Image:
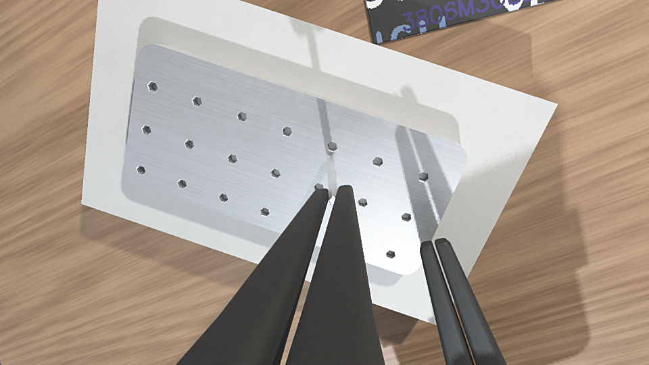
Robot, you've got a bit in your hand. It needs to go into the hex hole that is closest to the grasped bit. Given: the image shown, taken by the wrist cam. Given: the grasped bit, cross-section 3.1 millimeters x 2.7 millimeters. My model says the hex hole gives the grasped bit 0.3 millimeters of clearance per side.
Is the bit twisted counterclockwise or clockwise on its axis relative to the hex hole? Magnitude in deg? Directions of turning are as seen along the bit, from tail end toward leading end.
Hard to tell from this view: somewhere between 18° clockwise and 12° counterclockwise. A closer look or another angle would help.
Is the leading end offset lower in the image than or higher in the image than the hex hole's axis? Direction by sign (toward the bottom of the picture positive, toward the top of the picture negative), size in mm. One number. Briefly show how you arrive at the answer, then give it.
Leading end at x=330, y=158, hex hole at x=332, y=146
Gap along the axis ≈ 1.8 mm
Pushed straight in, it lands at x=331, y=157
Its miss has a component of 11.0 px toward the bottom of the picture
Scale that way ≈ 2.56 px/mm
Offset = 11.0 / 2.56 = 4.3 mm
=> 4.3
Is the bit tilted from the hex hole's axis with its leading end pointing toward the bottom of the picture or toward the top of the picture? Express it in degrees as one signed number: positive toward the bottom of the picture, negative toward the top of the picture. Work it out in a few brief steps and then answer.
Leading end at x=330, y=158
30 mm back along its center line: x=333, y=190
If it were straight, that would be at x=320, y=183
The difference has a component of 7.5 px toward the bottom of the picture
At about 3.14 px/mm, that's 7.5 / 3.14 = 2.4 mm
Its tail end leans asin(2.4 / 30) = 5° that way, so its leading end points toward the top of the picture
=> -5
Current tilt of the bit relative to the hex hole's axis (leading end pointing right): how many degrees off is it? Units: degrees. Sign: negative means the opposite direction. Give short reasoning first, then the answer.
Leading end at x=330, y=158
30 mm back along its center line: x=333, y=190
If it were straight, that would be at x=320, y=183
The difference has a component of 12.9 px right
At about 3.29 px/mm, that's 12.9 / 3.29 = 3.9 mm
Its tail end leans asin(3.9 / 30) = 7° that way, so its leading end points left
=> -7
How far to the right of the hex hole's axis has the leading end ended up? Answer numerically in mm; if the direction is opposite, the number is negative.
-0.4
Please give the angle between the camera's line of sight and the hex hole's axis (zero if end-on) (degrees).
14°
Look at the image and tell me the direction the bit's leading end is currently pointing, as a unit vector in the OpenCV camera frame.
[-0.01, -0.38, 0.92]
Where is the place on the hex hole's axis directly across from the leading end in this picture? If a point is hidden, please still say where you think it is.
x=331, y=147
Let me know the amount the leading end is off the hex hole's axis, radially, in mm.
4.3 mm
